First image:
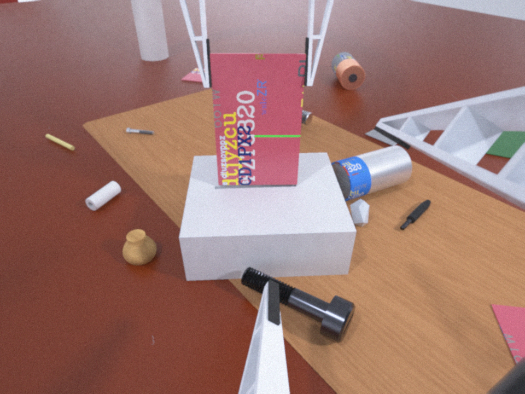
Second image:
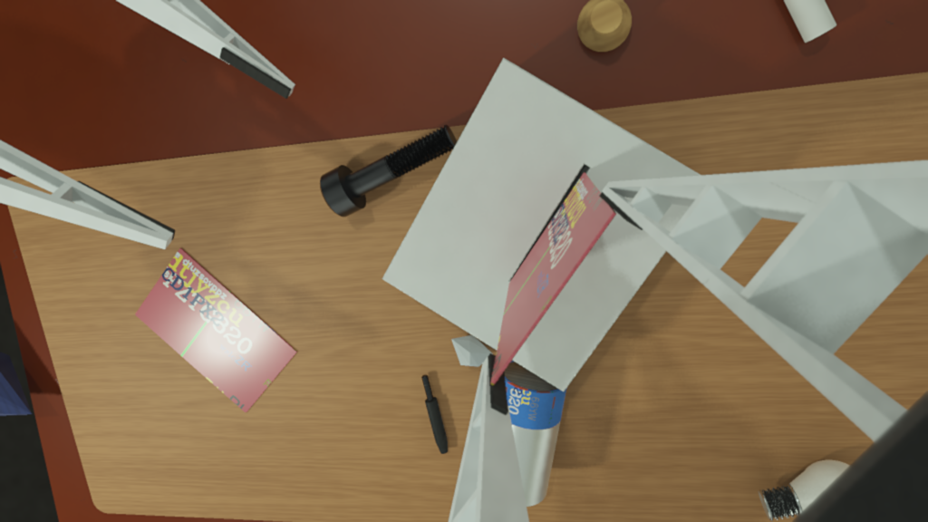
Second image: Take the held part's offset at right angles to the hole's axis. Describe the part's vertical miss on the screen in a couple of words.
Too far down

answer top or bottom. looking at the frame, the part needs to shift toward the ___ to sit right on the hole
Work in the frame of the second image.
top

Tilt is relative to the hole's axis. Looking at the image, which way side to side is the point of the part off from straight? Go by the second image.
Left

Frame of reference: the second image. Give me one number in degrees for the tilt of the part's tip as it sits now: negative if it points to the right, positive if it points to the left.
+3°

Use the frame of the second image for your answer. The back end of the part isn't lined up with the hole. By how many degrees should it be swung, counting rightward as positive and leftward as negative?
-3°

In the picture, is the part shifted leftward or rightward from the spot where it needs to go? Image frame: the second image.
It's shifted leftward.

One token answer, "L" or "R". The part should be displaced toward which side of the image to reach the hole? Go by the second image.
R

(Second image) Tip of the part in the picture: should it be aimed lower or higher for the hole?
lower
